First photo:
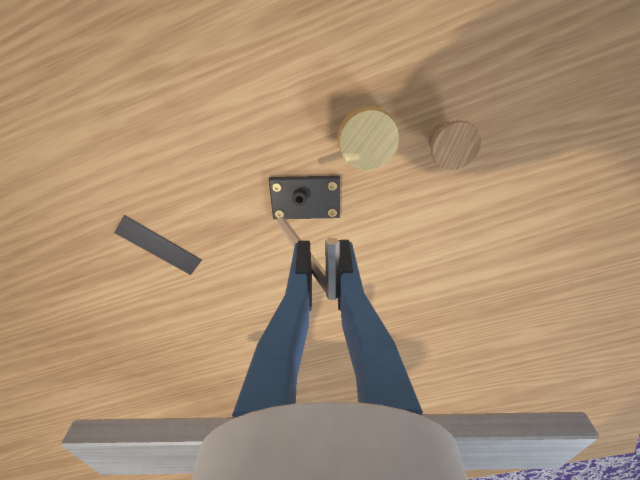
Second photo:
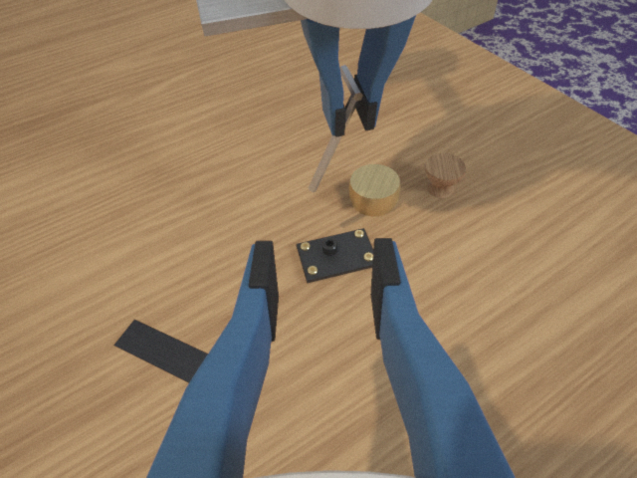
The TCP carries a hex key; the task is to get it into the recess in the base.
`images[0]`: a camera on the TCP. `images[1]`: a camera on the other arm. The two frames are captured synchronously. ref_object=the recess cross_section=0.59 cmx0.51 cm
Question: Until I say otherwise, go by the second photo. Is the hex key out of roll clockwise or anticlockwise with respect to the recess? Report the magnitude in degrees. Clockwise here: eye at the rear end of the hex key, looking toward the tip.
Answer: Hard to tell from this view: somewhere between 8° clockwise and 26° anticlockwise. A closer look or another angle would help.
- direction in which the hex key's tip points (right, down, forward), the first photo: [-0.40, -0.47, 0.79]
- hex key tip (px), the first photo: (280, 220)
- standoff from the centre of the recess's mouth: 44.6 mm
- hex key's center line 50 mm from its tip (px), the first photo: (316, 269)
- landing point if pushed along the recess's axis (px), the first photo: (287, 189)
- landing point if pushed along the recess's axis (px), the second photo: (315, 237)
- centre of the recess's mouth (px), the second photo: (329, 243)
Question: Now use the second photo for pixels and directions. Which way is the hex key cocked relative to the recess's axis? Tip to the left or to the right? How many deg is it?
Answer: left, 23°
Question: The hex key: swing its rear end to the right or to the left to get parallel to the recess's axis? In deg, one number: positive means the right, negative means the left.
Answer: -23
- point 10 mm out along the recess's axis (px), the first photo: (298, 205)
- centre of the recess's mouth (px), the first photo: (299, 199)
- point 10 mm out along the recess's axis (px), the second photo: (329, 233)
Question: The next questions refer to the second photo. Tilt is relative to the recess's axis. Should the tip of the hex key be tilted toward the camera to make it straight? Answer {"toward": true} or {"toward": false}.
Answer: {"toward": false}
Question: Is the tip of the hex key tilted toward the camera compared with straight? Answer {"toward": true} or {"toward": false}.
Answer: {"toward": true}
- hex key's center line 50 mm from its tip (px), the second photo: (344, 119)
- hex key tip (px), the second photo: (311, 190)
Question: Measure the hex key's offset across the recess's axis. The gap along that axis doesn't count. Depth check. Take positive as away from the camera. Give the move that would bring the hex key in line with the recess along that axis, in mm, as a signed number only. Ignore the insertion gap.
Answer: -5.8
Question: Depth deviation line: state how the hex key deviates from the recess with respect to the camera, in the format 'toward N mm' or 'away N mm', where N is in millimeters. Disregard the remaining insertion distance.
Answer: away 5.8 mm
